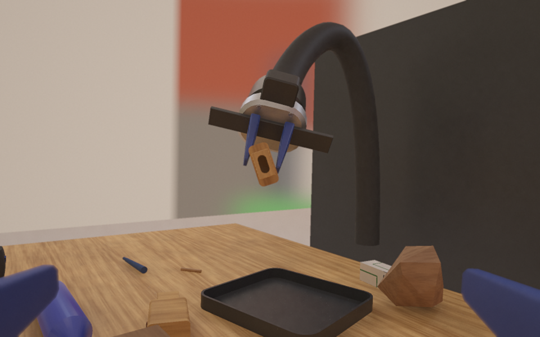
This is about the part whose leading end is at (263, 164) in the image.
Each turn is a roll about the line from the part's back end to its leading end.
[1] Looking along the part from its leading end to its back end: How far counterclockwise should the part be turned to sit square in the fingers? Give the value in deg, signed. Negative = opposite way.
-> -31.6
